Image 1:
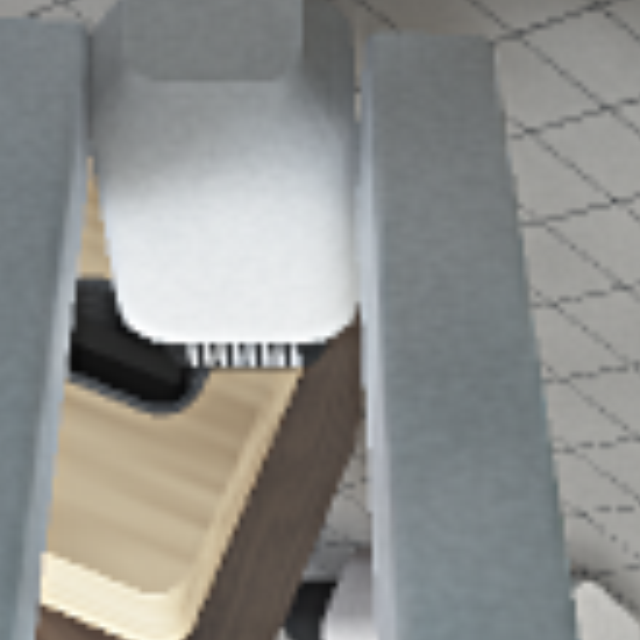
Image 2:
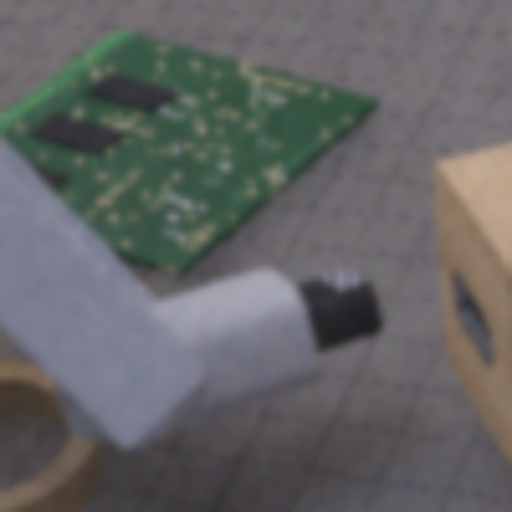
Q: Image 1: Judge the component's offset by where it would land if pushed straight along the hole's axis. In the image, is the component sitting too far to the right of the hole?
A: Yes
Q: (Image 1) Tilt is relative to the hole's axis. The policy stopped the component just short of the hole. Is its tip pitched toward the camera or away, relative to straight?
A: Its tip is pitched toward the camera.
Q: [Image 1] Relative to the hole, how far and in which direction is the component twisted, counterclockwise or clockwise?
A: It's twisted 21° counterclockwise.
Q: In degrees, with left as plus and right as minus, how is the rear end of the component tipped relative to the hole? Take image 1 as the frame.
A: +3°
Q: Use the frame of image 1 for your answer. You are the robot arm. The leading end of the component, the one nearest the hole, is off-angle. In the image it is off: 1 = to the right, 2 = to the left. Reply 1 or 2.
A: 1
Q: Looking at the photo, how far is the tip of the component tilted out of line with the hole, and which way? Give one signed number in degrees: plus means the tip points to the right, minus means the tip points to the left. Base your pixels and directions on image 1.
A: 3°
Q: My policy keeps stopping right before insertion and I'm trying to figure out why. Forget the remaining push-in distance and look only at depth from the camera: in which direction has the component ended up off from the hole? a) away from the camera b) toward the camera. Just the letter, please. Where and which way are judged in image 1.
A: b
